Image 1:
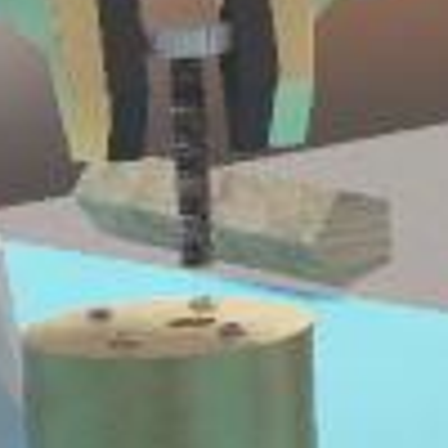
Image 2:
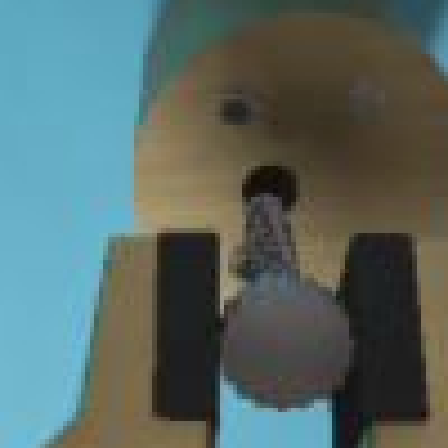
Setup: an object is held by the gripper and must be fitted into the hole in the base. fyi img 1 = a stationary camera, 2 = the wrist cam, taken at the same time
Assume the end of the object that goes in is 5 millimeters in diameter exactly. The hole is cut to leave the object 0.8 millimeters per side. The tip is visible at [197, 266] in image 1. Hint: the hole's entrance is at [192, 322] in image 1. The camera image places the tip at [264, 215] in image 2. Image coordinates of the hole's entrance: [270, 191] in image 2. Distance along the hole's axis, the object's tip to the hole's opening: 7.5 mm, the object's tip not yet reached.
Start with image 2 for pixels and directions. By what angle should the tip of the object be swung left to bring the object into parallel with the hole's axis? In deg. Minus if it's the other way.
0

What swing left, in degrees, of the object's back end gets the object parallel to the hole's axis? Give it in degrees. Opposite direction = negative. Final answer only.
0

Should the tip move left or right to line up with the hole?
right

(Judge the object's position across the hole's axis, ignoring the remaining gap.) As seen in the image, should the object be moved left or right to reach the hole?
Right
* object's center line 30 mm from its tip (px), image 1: [186, 42]
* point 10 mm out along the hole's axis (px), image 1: [188, 249]
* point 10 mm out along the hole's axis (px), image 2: [276, 223]
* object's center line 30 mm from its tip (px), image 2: [284, 340]
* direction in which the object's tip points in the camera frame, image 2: [0.02, -0.41, 0.91]
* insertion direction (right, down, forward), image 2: [0.02, -0.41, 0.91]
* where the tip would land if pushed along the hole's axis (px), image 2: [260, 191]
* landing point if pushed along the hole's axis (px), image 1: [200, 321]

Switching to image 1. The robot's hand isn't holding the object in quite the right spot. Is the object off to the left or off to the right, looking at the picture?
It's off to the right.

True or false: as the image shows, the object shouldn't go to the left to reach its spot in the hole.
False
